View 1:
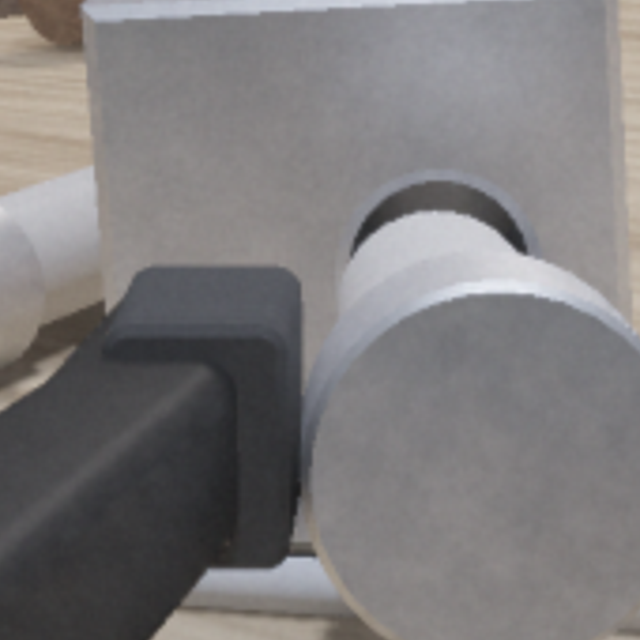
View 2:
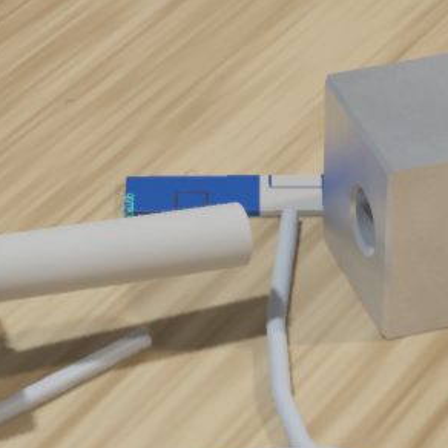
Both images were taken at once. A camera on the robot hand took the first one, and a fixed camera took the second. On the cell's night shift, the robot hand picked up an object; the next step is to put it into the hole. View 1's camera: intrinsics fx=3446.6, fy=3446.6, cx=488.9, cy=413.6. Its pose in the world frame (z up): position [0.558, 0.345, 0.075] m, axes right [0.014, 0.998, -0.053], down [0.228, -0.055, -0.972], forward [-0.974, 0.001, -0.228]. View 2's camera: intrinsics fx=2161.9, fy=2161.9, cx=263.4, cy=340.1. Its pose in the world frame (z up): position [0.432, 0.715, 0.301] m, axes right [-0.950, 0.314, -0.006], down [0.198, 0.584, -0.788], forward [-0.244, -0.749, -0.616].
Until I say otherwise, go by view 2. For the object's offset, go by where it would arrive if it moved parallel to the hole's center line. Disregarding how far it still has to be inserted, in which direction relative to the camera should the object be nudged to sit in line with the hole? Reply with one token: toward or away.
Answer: away
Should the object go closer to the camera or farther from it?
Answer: Farther
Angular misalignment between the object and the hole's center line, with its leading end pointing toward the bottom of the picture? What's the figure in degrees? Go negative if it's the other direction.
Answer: 3
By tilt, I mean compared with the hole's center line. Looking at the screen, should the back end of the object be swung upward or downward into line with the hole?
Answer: downward
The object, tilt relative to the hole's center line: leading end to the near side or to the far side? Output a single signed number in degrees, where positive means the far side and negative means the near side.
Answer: 5
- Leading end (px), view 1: (436, 310)
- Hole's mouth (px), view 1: (439, 272)
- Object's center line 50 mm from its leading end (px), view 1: (470, 401)
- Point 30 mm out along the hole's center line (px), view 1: (439, 351)
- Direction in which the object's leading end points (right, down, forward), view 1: [-0.05, -0.13, 0.99]
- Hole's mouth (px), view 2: (362, 220)
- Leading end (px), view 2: (240, 234)
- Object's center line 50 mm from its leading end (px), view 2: (21, 265)
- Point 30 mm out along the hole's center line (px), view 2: (235, 245)
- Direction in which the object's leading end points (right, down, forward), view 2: [0.93, -0.15, 0.33]
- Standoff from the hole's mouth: 28.7 mm
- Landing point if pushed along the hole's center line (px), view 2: (362, 210)
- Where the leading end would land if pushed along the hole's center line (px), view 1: (436, 239)
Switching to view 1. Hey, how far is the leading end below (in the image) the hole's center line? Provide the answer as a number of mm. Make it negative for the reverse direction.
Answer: -2.7
